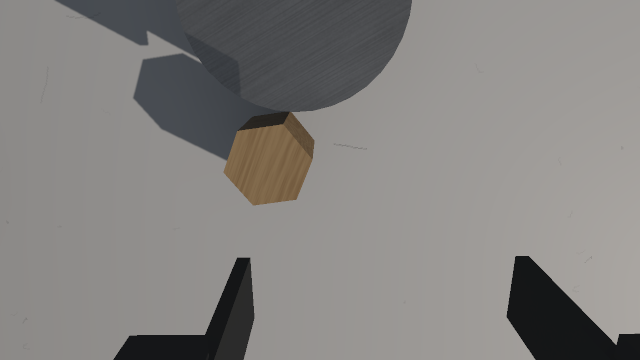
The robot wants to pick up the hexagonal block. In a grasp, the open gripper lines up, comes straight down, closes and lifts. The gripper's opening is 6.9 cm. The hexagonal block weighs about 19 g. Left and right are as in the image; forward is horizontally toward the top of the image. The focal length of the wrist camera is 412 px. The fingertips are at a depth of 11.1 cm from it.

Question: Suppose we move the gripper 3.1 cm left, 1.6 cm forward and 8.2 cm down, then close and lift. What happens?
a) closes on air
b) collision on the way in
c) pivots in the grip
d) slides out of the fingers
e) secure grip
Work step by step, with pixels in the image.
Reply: Open fingertips: (213, 154) and (367, 153)
Their height above the table: 1.6 cm
Way in: clear.
The fingers overlap it by 2.0 cm from their tips.
Width at the pads: 3.5 cm
Once gripped, the pads press on it head-on.
Weight: about 19 g
Center of mass: (273, 155), 0.0 cm horizontally from the middle of where it's gripped
The pads can hold that.
Answer: e
